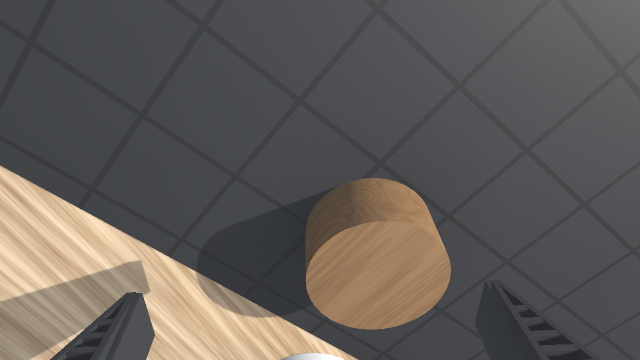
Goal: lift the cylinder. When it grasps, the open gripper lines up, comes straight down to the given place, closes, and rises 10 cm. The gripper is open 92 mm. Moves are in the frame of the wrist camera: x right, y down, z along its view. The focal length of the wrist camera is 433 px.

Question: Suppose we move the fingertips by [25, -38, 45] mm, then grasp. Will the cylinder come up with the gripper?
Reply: No
